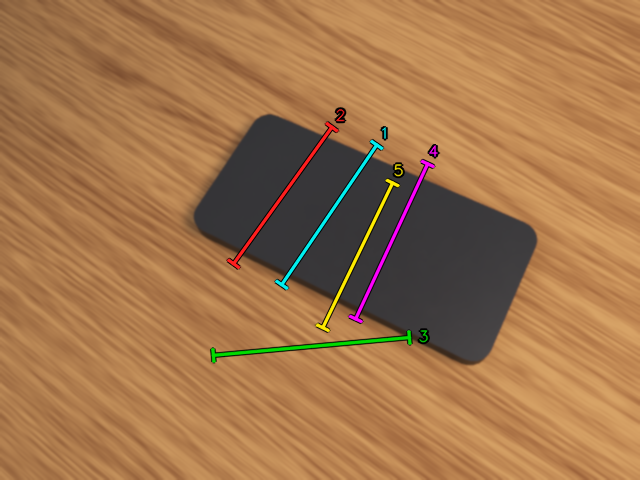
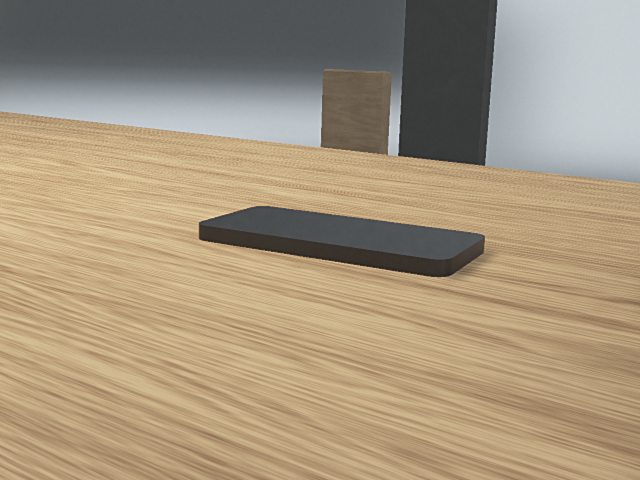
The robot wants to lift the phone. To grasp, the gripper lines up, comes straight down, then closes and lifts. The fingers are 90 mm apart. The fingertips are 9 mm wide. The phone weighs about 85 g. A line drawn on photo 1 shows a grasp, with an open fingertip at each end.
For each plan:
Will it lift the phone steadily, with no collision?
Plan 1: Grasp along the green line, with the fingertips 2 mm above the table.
No
